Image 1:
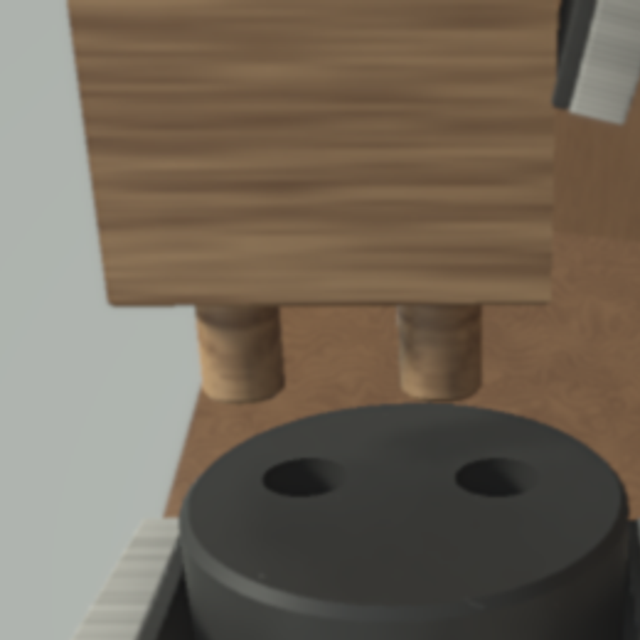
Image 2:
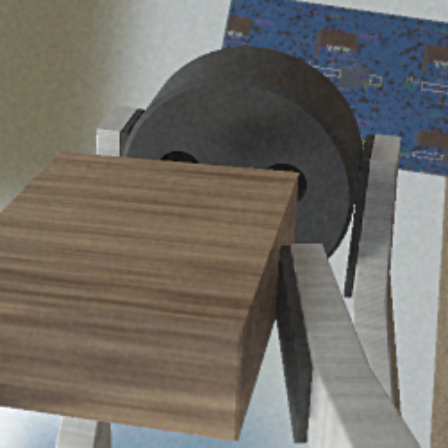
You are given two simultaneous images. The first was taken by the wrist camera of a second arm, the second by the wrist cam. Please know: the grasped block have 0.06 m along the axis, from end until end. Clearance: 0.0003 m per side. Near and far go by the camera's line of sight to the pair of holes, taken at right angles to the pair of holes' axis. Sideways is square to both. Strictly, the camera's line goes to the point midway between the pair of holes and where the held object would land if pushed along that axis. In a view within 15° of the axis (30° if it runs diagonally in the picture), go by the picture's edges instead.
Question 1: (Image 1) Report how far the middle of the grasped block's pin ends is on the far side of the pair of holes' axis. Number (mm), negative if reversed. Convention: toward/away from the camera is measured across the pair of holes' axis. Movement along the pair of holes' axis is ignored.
2.7

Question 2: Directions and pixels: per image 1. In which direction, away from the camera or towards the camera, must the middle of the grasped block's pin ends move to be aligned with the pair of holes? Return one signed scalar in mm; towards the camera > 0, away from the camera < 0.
2.7

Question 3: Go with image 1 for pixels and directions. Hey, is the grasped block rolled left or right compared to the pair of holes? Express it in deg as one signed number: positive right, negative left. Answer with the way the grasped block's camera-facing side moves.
2

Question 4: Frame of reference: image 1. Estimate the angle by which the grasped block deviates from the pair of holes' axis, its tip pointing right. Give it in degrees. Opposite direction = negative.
-1

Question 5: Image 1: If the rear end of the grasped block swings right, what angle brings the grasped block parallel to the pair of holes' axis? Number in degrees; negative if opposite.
-1

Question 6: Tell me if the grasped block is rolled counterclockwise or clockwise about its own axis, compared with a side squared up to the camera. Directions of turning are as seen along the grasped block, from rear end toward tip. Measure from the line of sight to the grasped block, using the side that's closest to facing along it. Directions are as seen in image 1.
clockwise

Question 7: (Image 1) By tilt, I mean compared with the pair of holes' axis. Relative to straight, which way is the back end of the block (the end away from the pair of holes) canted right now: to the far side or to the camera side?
Far side

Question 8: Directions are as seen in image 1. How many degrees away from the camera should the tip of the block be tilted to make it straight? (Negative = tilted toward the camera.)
4°
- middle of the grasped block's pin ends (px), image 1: (343, 391)
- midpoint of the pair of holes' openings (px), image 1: (401, 477)
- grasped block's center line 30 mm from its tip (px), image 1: (325, 53)
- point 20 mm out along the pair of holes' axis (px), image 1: (392, 276)
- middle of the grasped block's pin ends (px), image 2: (191, 183)
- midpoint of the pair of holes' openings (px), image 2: (231, 178)
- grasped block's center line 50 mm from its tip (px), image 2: (104, 326)
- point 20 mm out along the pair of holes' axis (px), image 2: (206, 231)
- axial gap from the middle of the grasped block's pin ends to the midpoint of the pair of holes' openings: 8.0 mm
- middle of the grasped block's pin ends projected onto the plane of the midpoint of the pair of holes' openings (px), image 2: (202, 164)
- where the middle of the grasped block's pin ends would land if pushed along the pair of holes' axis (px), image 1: (348, 467)
